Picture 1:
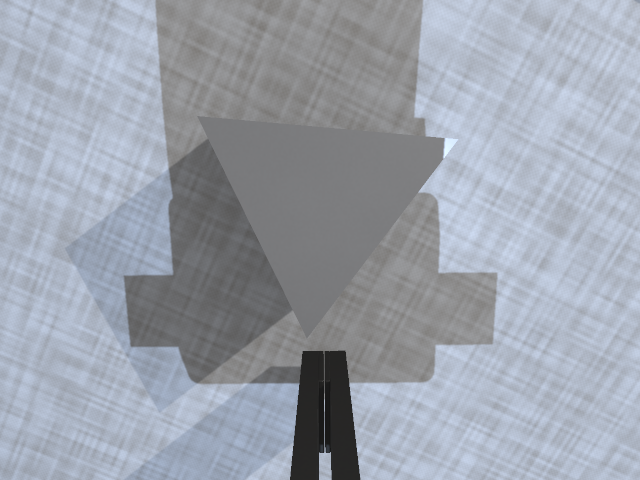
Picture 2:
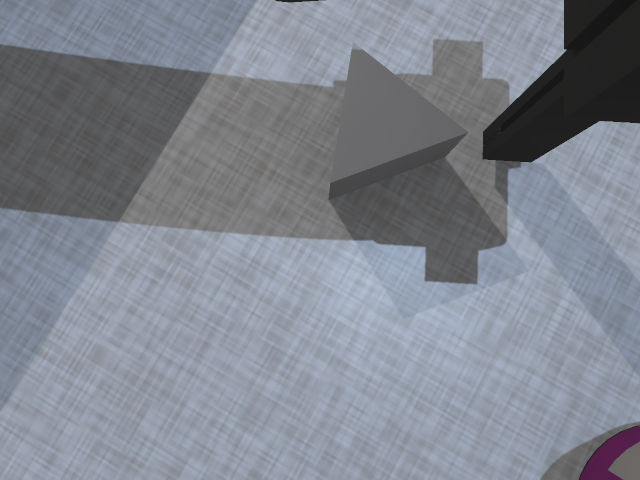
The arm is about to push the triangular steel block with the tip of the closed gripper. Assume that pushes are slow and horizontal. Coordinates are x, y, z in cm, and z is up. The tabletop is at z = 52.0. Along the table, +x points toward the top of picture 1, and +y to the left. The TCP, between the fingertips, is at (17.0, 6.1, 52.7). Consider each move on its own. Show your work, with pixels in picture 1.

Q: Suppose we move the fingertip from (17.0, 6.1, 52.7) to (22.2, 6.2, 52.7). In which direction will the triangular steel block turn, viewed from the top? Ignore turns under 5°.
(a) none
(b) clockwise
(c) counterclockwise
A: Center of mass: (320, 195)
Path: (324, 383) to (322, 215)
The line of the push goes through the center of mass.
The fingertip meets that side 54° from head-on, so it slides along it, and the force ends up left of the center of mass.
That turns it clockwise.
Answer: b

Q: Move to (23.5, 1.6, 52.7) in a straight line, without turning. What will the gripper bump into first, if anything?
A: Path of the gripper's tip: (324, 383) to (489, 168)
Height above the table: 0.7 cm to 0.7 cm
Nothing is in the way.
Answer: Nothing

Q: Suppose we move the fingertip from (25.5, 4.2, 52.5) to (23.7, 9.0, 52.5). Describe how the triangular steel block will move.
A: Center of mass: (320, 195)
Path: (394, 94) to (223, 159)
Looking along the push, its line passes 1.8 cm right of the center of mass.
Pushing on the right turns it counterclockwise.
Answer: It slides, and turns counterclockwise by about 20° (seen from above).

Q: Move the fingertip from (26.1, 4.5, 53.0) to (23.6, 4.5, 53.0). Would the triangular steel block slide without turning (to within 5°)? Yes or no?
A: Center of mass: (320, 195)
Path: (389, 68) to (385, 165)
Looking along the push, its line passes 1.7 cm left of the center of mass.
Pushing on the left turns it clockwise.
Answer: No

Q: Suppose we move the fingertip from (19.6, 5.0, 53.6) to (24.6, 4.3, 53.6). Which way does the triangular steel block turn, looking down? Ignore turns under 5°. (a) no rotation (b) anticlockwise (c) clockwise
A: Center of mass: (320, 195)
Path: (366, 311) to (396, 125)
Looking along the push, its line passes 1.7 cm right of the center of mass.
Pushing on the right turns it counterclockwise.
Answer: b

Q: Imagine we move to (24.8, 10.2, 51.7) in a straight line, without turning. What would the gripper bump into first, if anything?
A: Path of the gripper's tip: (324, 383) to (187, 121)
Height above the table: 0.7 cm to -0.3 cm
After 1.6 cm, a finger hits the triangular steel block at (306, 338).
Answer: The triangular steel block
